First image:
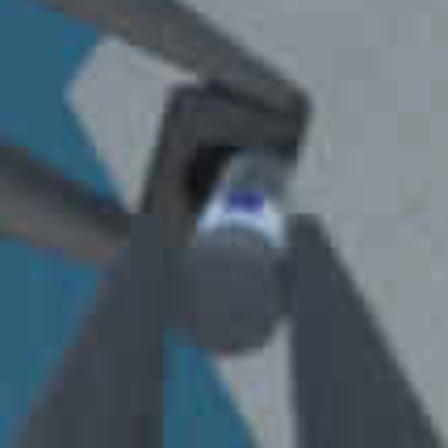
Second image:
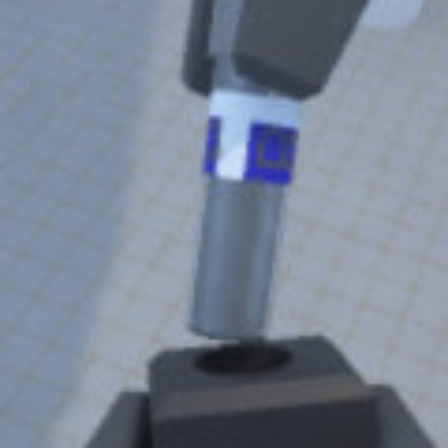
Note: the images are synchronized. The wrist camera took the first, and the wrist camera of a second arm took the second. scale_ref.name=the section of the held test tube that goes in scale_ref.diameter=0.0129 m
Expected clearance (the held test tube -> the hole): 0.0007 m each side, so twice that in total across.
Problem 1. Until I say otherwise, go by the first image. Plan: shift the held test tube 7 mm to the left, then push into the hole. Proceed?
Not yet. Swing the held test tube's tail end 12° toward the top of the picture, pivoting on its tip. Then make that move, and slide it straight in.
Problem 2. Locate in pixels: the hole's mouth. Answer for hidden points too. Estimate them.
[220, 181]
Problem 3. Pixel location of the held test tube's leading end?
[258, 185]
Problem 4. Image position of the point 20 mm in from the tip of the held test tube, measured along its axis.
[246, 227]
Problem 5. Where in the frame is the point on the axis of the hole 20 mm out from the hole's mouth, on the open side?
[205, 196]
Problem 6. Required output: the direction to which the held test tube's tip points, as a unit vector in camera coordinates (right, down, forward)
[0.11, -0.24, 0.96]
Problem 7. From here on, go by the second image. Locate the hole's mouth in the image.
[243, 359]
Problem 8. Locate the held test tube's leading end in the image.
[226, 332]
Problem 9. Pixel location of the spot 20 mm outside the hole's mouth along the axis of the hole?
[234, 219]
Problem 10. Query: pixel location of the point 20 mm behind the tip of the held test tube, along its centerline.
[244, 198]
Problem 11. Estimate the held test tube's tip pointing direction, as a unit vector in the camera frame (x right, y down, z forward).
[-0.14, 0.98, 0.15]
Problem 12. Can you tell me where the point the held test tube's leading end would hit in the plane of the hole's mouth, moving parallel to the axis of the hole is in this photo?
[227, 347]
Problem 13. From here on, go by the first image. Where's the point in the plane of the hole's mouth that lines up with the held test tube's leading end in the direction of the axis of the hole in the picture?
[259, 184]
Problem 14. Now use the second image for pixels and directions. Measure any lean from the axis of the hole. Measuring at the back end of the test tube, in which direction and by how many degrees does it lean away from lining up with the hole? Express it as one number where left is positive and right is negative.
-11°
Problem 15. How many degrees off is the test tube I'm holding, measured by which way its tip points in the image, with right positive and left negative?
-11°
